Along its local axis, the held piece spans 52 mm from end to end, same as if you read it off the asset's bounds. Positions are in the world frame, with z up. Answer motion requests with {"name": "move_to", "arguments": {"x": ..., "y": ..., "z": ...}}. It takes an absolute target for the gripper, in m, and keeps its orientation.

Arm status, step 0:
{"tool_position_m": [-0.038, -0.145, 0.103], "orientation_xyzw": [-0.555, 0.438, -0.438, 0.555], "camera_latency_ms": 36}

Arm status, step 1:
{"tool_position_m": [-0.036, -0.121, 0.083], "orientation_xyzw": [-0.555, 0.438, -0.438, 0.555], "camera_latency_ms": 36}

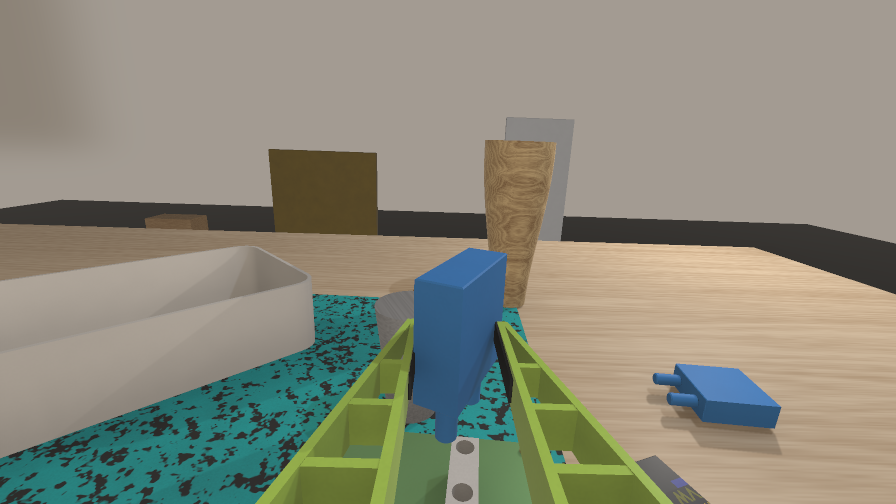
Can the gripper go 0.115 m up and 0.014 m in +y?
{"name": "move_to", "arguments": {"x": -0.036, "y": -0.107, "z": 0.198}}
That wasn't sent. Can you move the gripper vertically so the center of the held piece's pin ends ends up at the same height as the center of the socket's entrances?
{"name": "move_to", "arguments": {"x": -0.036, "y": -0.121, "z": 0.060}}
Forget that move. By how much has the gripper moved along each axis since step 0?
[0.002, 0.024, -0.020]
